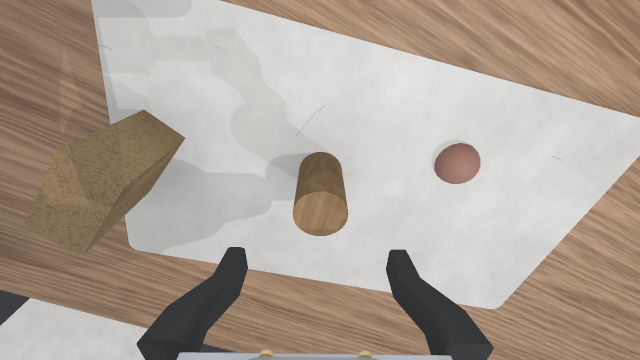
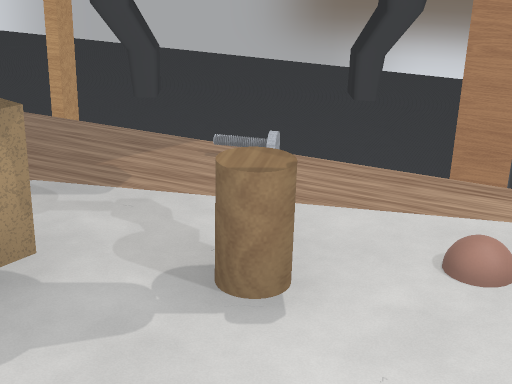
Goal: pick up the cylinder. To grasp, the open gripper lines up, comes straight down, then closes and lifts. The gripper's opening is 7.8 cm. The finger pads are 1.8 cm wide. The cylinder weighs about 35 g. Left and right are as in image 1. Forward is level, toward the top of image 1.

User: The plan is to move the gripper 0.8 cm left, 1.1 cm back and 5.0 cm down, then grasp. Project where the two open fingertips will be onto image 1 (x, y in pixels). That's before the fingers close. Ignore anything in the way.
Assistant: (254, 218) and (360, 219)

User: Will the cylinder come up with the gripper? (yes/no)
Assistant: no
